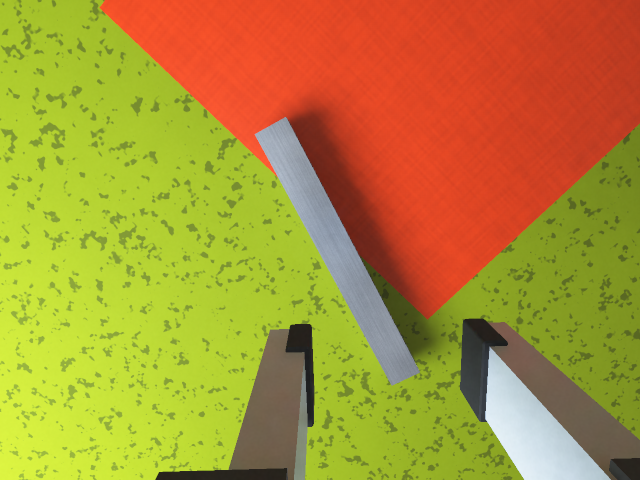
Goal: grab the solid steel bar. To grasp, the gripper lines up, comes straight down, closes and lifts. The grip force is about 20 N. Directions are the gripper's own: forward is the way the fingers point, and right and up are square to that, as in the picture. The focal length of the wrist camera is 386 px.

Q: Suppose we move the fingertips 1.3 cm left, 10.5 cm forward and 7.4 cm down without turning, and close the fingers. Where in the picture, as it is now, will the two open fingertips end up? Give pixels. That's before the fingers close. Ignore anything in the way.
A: (299, 383) and (376, 381)

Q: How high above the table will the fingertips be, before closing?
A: 1.2 cm

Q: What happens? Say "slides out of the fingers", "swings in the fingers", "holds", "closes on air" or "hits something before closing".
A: hits something before closing
